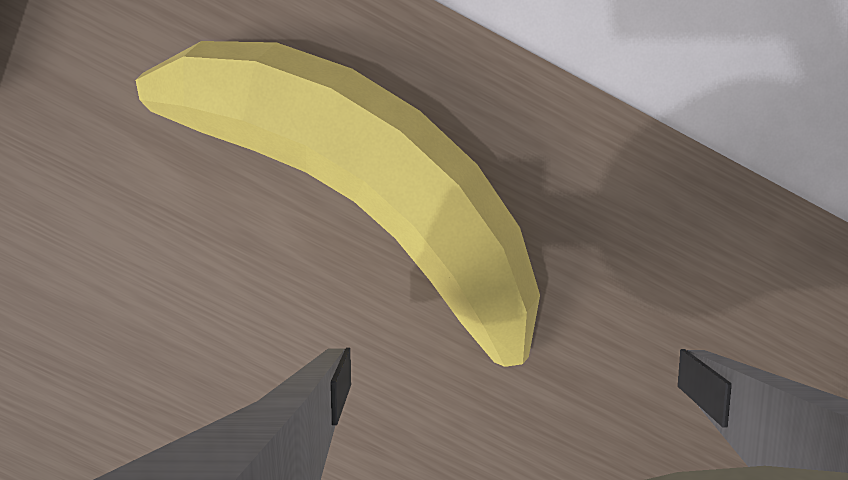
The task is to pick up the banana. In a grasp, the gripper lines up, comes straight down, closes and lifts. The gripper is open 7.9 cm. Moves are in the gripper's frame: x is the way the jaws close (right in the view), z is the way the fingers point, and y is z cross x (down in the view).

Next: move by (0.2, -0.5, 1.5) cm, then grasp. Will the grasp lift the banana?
No.

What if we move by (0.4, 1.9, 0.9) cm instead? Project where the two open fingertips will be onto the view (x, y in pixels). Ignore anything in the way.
(371, 421) and (670, 422)

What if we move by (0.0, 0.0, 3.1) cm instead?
(366, 326) and (629, 327)
